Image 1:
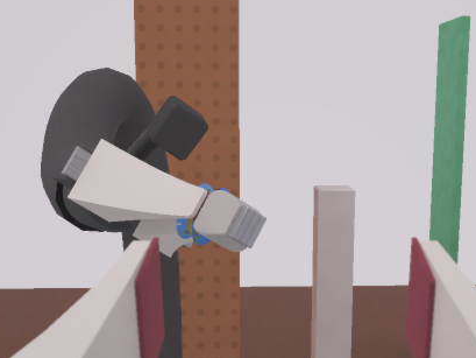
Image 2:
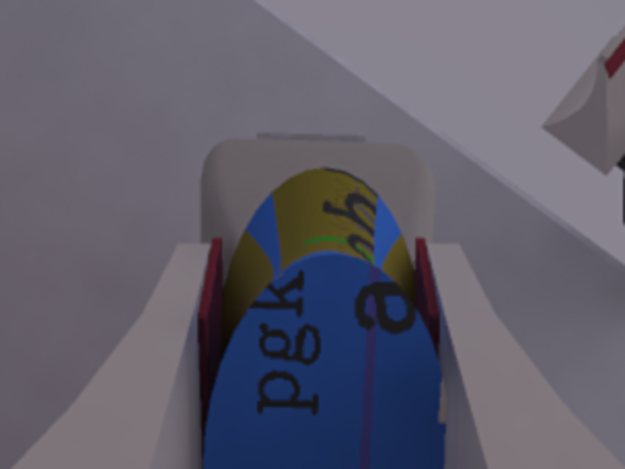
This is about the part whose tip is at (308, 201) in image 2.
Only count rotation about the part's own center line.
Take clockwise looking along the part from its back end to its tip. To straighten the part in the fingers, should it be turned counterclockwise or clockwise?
Counterclockwise
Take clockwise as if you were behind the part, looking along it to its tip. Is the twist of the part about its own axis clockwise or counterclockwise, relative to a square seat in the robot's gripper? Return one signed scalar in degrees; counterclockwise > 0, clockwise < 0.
-2
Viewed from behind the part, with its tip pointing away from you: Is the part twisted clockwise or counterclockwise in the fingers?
Clockwise
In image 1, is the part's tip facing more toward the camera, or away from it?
Toward
